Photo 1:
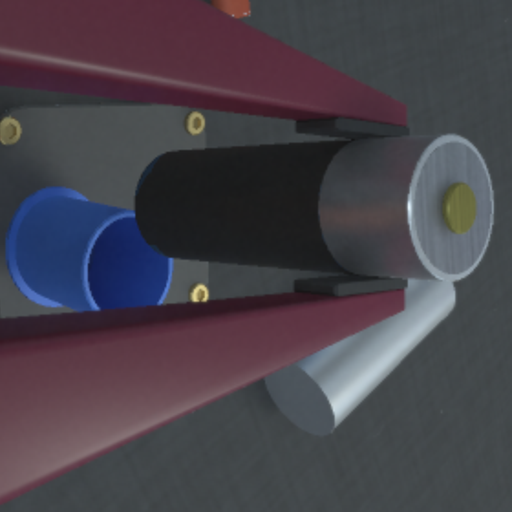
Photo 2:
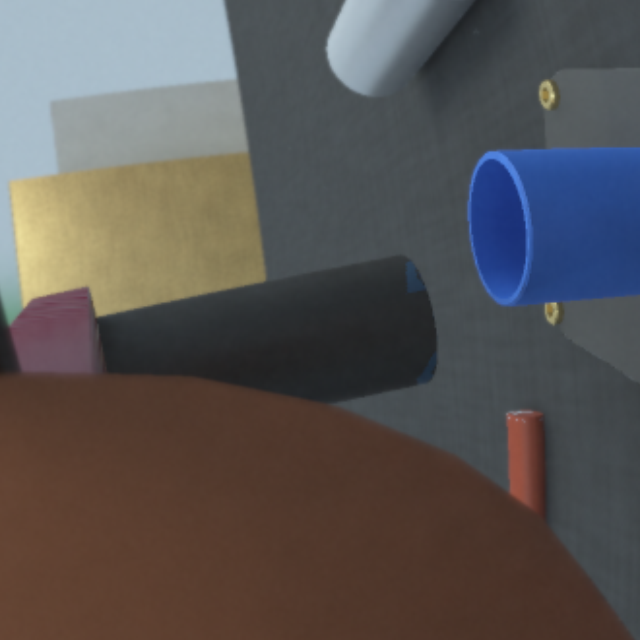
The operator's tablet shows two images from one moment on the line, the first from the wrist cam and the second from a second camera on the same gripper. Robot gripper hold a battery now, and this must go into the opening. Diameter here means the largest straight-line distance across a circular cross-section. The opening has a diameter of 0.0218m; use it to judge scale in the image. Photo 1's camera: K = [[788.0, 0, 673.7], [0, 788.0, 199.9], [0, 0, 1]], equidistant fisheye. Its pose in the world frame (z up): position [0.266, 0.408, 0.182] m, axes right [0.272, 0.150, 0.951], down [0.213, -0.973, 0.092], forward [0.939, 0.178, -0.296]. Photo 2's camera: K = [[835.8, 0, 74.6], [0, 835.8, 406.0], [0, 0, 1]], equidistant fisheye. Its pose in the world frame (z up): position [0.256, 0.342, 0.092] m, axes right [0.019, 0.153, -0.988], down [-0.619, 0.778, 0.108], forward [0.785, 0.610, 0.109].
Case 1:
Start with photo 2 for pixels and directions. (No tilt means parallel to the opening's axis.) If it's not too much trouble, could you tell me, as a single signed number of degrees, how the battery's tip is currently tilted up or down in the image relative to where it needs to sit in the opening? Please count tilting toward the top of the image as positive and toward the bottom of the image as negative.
+5.5°
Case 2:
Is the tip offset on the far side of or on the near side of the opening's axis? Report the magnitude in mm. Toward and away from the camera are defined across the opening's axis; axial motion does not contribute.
7 mm to the far side
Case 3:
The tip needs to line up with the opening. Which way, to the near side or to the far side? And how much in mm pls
7 mm to the near side
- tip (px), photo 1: (176, 204)
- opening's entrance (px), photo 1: (129, 269)
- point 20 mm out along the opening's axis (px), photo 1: (184, 285)
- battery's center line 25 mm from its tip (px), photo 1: (253, 205)
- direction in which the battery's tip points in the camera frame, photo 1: [-0.94, 0.00, 0.33]
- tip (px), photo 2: (414, 318)
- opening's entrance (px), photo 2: (496, 229)
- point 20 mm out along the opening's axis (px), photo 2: (376, 238)
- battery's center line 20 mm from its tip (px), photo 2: (296, 343)
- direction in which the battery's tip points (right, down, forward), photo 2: [0.97, -0.20, -0.11]
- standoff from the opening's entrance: 13 mm
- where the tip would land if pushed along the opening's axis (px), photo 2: (487, 311)
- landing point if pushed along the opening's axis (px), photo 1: (141, 198)
